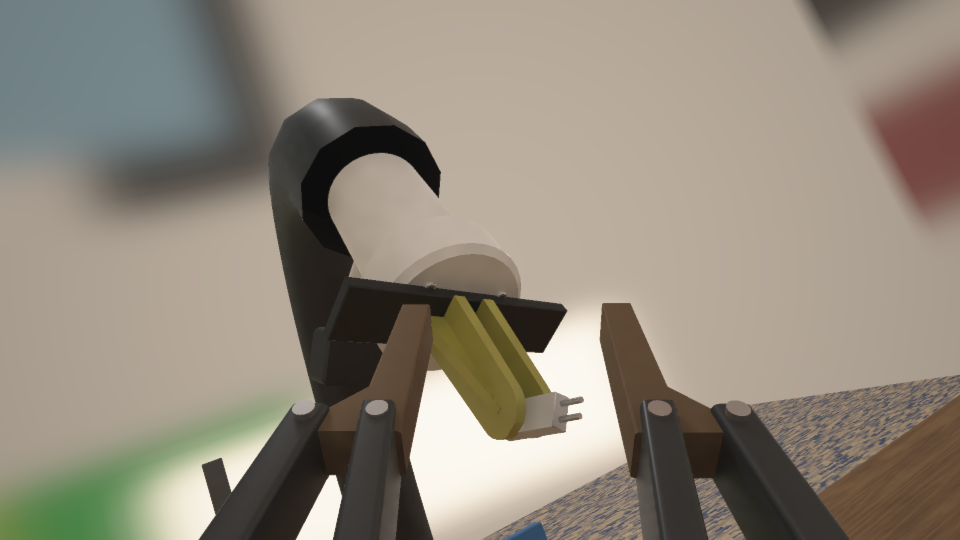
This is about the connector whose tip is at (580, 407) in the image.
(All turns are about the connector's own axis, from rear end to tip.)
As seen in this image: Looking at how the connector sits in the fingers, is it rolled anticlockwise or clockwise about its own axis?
Clockwise
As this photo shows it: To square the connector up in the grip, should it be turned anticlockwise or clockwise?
Anticlockwise
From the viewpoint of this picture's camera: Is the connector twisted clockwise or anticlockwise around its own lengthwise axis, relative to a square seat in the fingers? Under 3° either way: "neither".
Clockwise
